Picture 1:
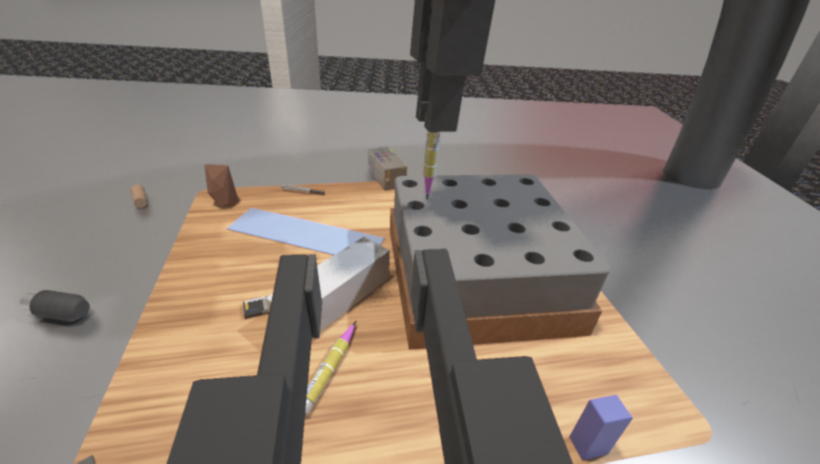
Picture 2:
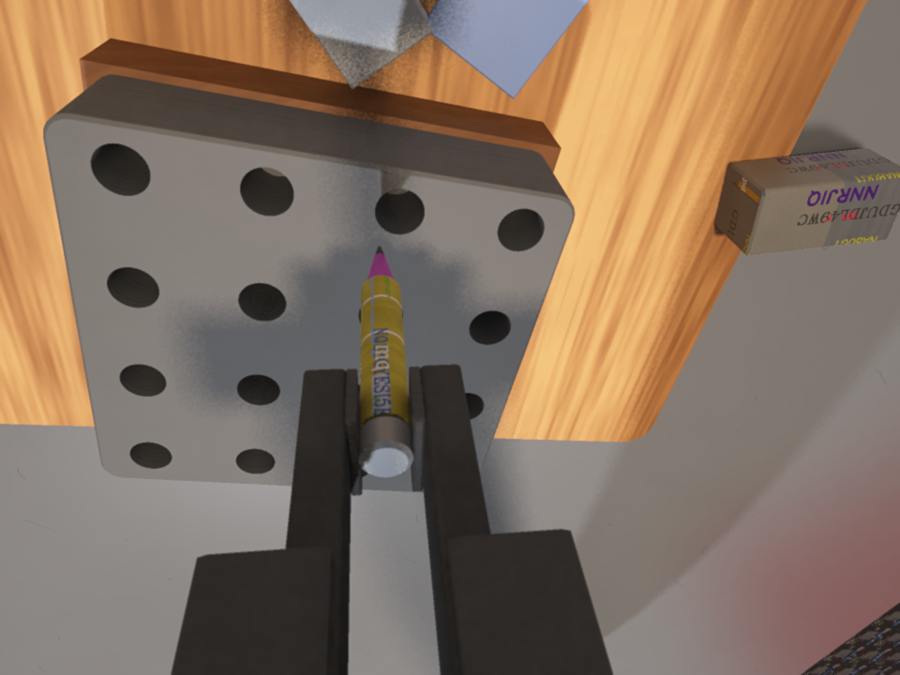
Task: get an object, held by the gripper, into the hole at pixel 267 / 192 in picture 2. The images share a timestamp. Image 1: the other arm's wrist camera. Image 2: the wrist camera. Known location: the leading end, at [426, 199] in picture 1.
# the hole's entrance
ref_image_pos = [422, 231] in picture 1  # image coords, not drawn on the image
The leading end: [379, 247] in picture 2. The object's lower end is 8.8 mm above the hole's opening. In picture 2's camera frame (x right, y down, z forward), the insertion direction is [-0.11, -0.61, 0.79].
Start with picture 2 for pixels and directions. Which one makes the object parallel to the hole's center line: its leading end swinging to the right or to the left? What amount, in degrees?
0°
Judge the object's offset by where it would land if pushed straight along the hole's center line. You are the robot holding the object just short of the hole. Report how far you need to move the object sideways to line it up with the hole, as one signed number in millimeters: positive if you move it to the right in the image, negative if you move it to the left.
-35 mm
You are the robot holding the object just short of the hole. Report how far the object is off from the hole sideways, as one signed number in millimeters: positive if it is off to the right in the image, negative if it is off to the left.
+35 mm
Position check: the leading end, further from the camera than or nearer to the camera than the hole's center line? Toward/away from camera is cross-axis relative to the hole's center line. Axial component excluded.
further
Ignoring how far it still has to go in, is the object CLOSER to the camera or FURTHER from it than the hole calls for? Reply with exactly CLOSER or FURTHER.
FURTHER
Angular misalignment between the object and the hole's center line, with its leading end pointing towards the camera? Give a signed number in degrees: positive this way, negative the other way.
0
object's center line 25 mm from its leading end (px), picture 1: [429, 173]
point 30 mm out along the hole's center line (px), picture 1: [425, 199]
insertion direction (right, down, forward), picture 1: [-0.05, 0.81, 0.58]
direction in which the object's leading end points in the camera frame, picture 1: [-0.06, 0.81, 0.58]
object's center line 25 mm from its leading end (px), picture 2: [380, 292]
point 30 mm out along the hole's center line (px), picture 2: [252, 241]
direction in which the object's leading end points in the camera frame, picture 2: [-0.11, -0.61, 0.78]
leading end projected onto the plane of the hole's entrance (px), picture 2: [378, 233]
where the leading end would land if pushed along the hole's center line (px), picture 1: [426, 208]
